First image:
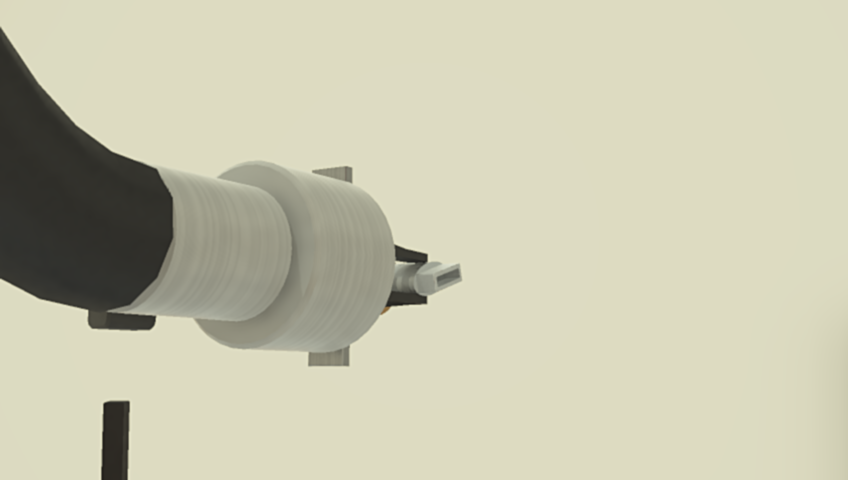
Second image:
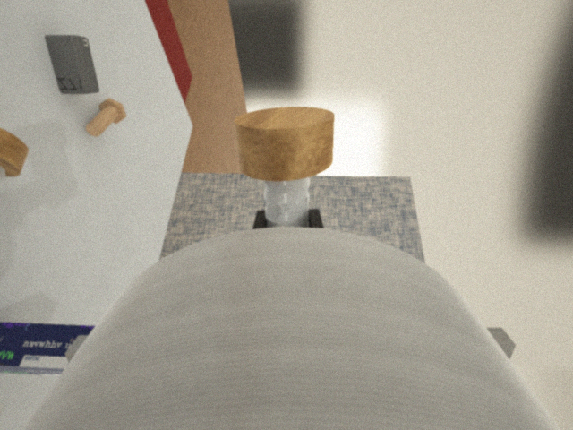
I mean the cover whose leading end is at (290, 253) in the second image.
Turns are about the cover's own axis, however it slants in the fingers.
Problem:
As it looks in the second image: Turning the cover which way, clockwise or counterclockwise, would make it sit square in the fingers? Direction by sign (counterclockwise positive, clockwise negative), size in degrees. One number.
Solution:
16

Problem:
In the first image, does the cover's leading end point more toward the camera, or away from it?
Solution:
toward

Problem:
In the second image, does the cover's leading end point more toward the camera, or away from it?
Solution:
away

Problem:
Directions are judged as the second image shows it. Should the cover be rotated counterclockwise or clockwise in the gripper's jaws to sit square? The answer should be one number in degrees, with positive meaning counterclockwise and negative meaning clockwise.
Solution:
16

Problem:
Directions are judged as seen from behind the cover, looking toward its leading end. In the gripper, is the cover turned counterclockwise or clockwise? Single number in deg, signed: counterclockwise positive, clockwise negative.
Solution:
-16

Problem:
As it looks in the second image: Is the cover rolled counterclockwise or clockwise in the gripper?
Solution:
clockwise
